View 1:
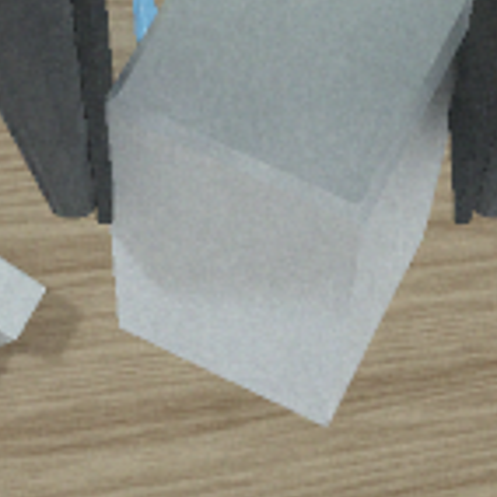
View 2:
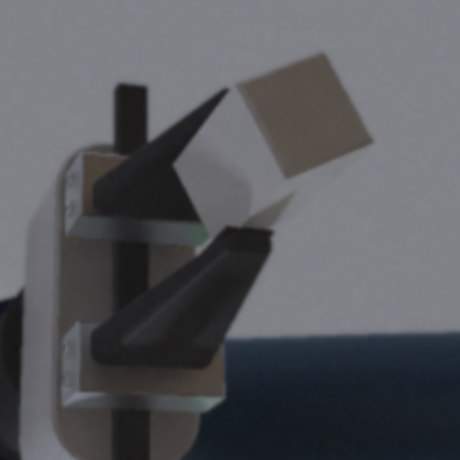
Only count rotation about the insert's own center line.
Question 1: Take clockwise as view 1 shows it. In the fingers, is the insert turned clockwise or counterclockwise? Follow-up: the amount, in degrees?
Clockwise, 27 degrees

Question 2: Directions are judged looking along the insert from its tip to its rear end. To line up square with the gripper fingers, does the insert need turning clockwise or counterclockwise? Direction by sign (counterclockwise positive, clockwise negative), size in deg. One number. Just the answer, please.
-27
